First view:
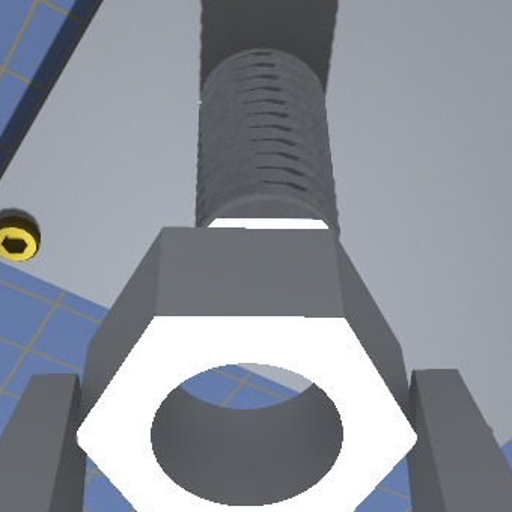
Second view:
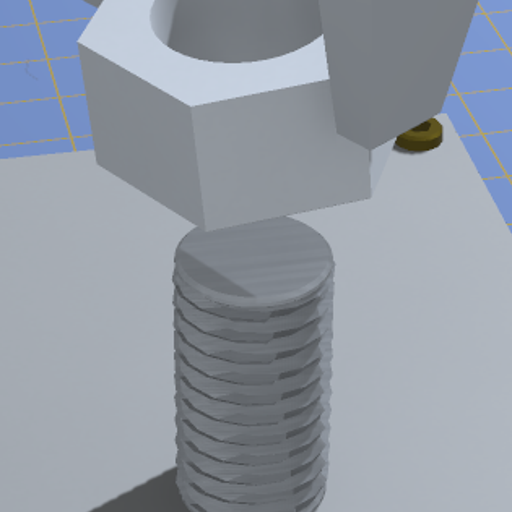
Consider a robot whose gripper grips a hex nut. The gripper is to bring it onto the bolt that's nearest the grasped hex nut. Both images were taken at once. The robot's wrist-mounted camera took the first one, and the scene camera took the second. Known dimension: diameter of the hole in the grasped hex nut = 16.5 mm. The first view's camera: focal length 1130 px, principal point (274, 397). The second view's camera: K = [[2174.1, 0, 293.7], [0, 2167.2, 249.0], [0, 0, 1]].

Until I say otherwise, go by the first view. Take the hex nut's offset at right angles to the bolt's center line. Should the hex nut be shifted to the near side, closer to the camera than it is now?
No
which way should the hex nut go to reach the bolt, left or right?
right
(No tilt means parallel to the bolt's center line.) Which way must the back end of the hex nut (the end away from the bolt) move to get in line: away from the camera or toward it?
Away from the camera
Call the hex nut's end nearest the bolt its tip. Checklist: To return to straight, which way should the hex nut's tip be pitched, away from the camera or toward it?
The tip should be pitched 6.7° toward the camera.
